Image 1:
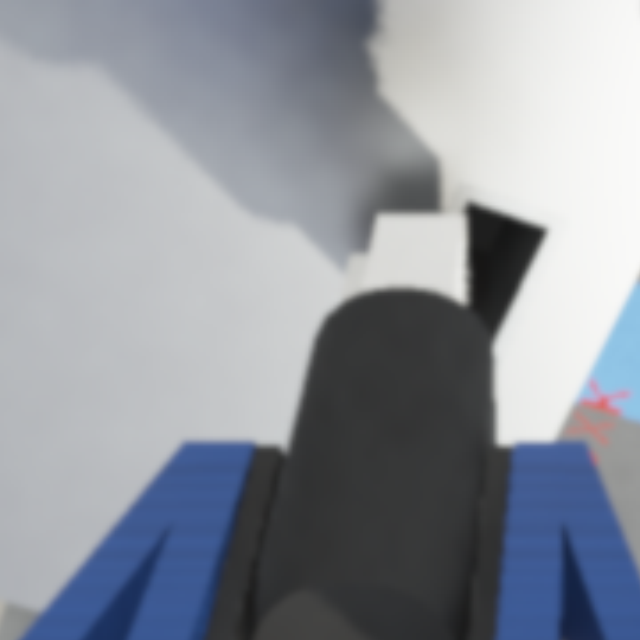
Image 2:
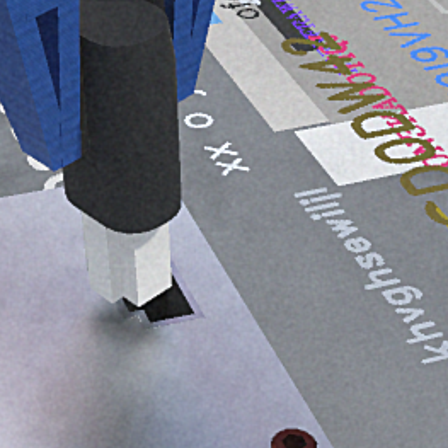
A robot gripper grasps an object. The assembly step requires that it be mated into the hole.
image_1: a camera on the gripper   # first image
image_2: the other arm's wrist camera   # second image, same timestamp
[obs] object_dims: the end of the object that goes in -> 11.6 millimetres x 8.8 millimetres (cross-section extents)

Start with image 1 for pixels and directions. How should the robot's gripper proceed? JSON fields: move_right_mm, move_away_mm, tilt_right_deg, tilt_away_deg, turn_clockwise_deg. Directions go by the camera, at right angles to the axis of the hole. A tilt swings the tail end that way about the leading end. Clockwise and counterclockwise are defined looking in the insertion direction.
{"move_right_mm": 4.4, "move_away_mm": 2.1, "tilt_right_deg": 4, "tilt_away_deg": 0, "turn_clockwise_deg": 24}
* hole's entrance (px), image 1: [480, 275]
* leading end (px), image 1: [424, 280]
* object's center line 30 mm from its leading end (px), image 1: [383, 531]
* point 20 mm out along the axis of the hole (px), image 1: [485, 427]
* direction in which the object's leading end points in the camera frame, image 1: [0.00, -0.36, 0.93]
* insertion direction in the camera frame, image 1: [-0.08, -0.37, 0.93]
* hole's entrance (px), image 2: [159, 294]
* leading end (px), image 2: [129, 279]
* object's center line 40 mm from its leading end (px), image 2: [111, 46]
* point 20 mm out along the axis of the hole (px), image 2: [162, 185]
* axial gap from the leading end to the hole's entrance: 3.8 mm
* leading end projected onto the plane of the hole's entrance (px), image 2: [128, 299]
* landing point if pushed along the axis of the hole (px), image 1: [424, 254]
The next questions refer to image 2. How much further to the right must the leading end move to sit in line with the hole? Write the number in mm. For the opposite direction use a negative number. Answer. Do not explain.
4.6
